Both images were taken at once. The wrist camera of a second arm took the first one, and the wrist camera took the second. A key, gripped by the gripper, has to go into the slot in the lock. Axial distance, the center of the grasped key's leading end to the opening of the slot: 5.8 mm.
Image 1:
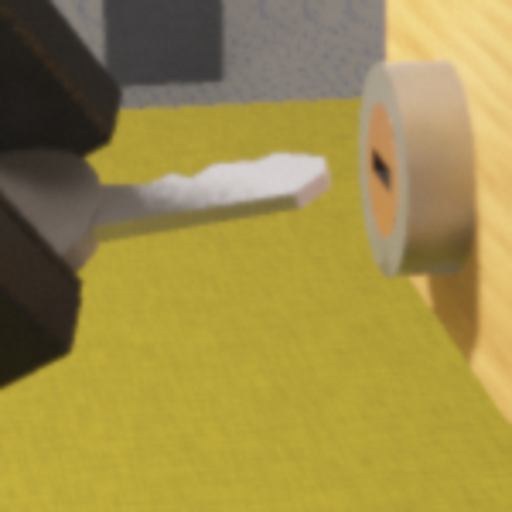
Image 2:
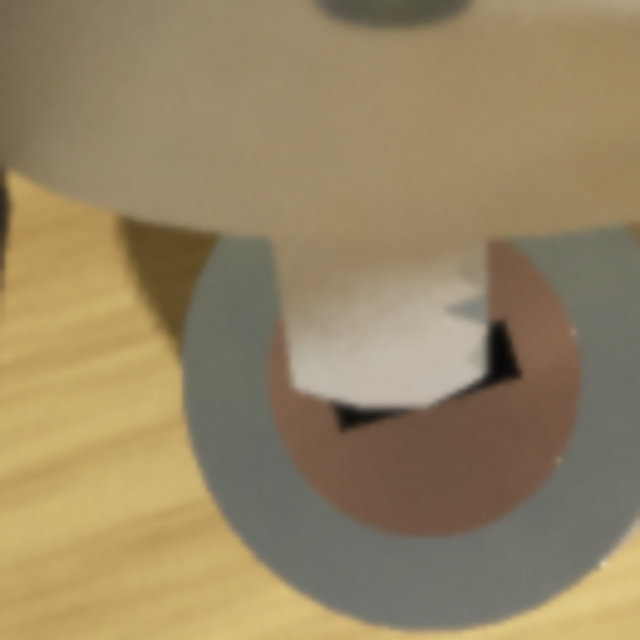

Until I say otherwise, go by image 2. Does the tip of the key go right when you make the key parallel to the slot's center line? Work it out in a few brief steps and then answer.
Tip at [393, 381]
30 mm back along its center line: [392, 130]
If it were straight, that would be at [172, 422]
The difference has a component of 202.8 px right
At about 32.08 px/mm, that's 202.8 / 32.08 = 6.3 mm
Its back end leans asin(6.3 / 30) = 12° that way, so its tip points left
Final answer: Yes
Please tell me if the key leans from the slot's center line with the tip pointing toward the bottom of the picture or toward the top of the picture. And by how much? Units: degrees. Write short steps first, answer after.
Tip at [393, 381]
30 mm back along its center line: [392, 130]
If it were straight, that would be at [172, 422]
The difference has a component of 291.6 px toward the top of the picture
At about 33.38 px/mm, that's 291.6 / 33.38 = 8.7 mm
Its back end leans asin(8.7 / 30) = 17° that way, so its tip points toward the bottom of the picture
Final answer: 17° down
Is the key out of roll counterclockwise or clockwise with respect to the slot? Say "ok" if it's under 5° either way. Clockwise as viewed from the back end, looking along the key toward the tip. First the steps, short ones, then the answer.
Across its tip, its midline runs from [364, 381] to [422, 381]
Matched to the slot, that would run from [365, 389] to [421, 374]
So it's rolled about 15° clockwise
Final answer: Clockwise
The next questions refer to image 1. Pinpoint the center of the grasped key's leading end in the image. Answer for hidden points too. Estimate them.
[326, 173]
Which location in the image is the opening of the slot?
[382, 170]
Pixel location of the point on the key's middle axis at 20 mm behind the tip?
[139, 205]
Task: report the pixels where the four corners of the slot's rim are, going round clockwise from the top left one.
[373, 146], [392, 170], [391, 195], [372, 170]
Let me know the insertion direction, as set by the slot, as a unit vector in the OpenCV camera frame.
[0.97, -0.07, 0.23]
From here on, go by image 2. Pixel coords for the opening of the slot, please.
[422, 375]
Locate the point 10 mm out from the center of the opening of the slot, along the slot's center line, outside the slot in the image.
[369, 385]
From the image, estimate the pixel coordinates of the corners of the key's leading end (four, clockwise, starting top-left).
[364, 356], [422, 356], [422, 407], [364, 407]
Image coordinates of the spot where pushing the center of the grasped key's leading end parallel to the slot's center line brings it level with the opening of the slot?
[423, 376]
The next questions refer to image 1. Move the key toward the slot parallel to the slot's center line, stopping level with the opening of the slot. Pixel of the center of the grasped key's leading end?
[382, 170]
